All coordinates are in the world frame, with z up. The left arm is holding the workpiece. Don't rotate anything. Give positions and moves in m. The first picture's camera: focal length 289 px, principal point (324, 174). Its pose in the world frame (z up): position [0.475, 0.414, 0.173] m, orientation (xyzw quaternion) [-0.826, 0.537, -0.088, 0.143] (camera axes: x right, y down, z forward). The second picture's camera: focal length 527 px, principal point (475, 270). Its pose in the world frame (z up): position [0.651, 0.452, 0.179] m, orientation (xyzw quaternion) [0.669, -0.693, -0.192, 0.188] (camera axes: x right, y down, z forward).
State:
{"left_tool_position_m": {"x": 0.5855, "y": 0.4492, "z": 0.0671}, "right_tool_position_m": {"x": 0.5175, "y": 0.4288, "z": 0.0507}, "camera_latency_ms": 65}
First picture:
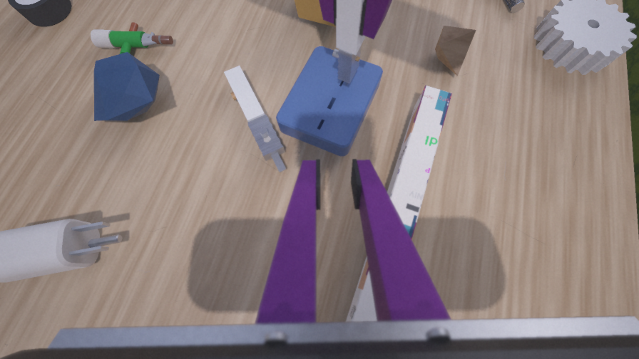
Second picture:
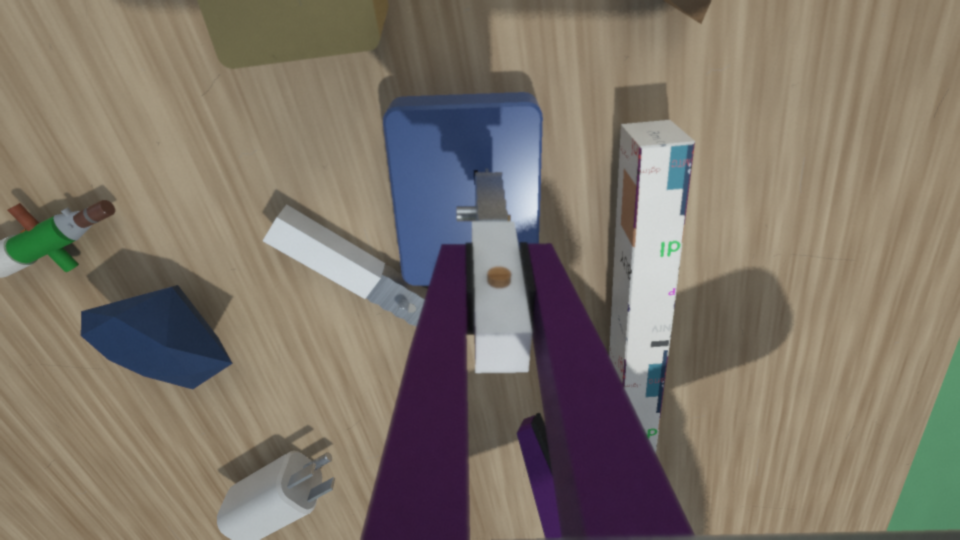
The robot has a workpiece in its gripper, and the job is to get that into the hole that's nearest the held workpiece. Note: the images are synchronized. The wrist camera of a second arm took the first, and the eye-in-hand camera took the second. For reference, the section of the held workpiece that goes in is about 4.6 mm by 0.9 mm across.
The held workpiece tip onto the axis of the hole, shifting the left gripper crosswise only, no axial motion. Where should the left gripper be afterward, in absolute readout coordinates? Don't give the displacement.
{"x": 0.5842, "y": 0.4528, "z": 0.0671}
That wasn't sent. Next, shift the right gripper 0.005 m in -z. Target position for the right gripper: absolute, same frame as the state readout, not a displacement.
{"x": 0.5175, "y": 0.4288, "z": 0.0457}
